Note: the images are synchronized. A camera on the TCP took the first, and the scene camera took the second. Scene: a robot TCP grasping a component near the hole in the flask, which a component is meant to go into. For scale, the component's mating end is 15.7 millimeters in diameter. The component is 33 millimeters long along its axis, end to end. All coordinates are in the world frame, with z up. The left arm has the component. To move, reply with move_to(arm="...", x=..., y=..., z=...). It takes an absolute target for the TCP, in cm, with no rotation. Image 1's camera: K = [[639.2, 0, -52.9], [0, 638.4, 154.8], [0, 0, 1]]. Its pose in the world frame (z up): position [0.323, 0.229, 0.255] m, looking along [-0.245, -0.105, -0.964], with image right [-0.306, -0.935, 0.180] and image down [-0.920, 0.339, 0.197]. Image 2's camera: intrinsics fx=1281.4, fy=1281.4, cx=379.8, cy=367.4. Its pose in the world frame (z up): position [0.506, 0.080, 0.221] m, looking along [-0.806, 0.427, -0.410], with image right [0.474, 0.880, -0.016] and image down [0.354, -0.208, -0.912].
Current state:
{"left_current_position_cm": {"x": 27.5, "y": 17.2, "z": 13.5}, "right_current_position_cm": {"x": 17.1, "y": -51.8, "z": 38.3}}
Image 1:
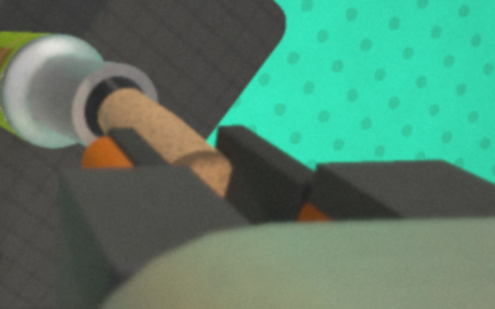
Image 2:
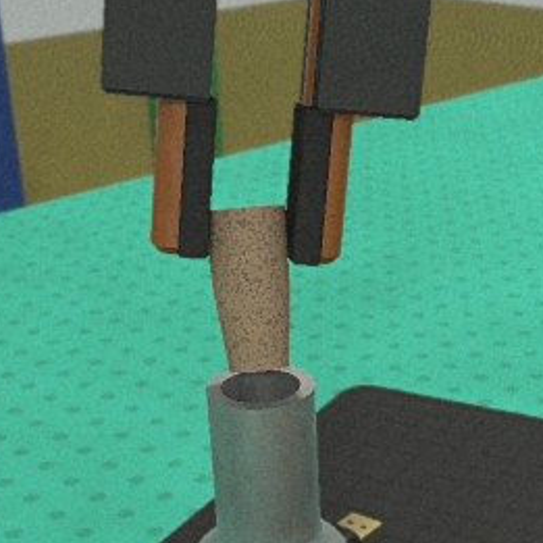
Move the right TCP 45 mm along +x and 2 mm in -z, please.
move_to(arm="right", x=21.6, y=-51.8, z=38.1)
